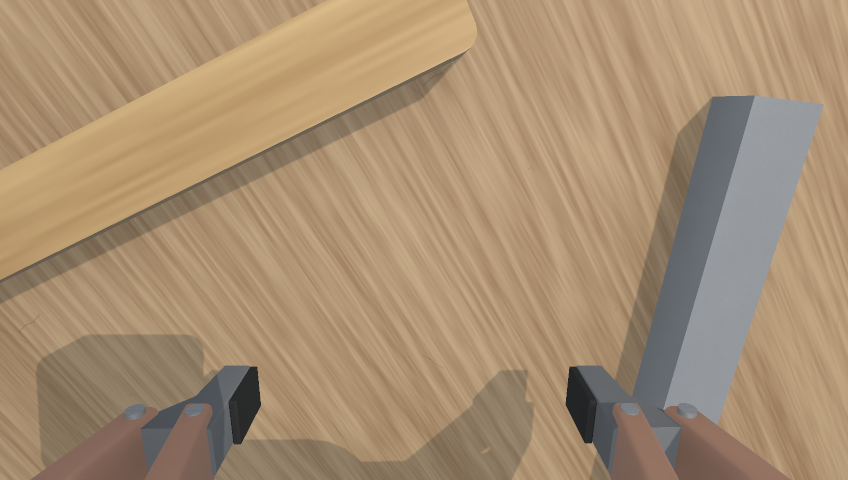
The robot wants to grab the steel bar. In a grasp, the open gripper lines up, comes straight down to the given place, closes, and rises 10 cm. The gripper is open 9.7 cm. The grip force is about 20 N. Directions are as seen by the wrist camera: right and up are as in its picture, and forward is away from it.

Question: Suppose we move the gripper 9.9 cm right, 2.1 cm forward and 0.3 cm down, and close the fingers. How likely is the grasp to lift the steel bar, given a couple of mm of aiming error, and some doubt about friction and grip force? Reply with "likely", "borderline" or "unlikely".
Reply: likely
